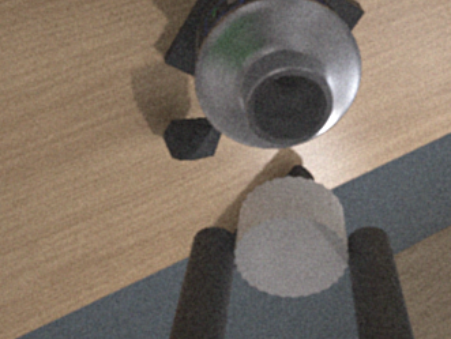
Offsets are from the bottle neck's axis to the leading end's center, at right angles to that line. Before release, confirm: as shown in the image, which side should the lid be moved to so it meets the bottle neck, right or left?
Right
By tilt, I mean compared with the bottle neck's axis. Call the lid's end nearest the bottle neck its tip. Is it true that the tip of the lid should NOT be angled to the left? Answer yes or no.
no
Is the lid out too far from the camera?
Yes
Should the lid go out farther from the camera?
No
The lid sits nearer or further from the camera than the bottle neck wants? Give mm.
Further, 38 mm.
